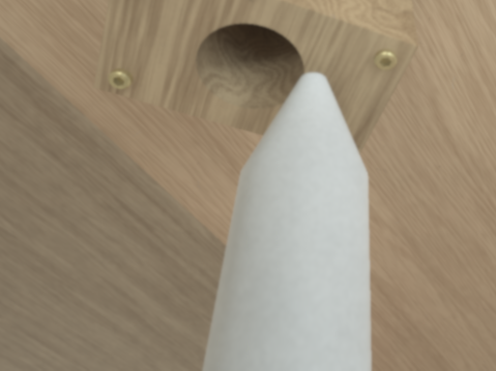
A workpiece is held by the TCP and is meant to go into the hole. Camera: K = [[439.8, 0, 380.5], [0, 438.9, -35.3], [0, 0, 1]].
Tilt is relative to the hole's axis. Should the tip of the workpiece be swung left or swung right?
It should be swung right.
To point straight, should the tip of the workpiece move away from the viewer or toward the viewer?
away
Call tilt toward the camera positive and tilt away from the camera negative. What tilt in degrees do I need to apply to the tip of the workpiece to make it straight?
-16°
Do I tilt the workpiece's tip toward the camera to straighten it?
No.
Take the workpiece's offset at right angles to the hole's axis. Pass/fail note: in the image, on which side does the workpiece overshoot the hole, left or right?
Right
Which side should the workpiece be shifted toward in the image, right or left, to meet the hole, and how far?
Left, 13.8 mm
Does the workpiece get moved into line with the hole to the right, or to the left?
left
